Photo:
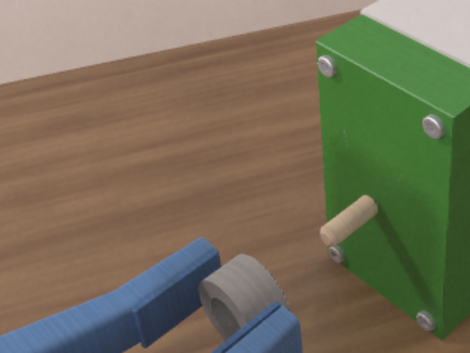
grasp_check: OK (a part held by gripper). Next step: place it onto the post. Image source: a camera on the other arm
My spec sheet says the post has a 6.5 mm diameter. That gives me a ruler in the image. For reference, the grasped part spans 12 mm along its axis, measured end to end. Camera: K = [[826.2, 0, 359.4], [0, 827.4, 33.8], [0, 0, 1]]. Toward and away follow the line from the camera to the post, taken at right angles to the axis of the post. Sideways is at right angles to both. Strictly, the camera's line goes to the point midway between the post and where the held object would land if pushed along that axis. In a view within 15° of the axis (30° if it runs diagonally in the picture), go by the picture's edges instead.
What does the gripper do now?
It's lined up and straight, so push it straight on.
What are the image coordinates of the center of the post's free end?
(325, 239)
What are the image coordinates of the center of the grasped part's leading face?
(262, 290)
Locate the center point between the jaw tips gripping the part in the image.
(249, 294)
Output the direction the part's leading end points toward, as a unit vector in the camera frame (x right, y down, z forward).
[0.69, -0.40, 0.60]
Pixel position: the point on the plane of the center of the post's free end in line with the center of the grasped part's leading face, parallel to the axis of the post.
(325, 241)
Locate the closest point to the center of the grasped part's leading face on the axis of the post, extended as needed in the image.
(261, 288)
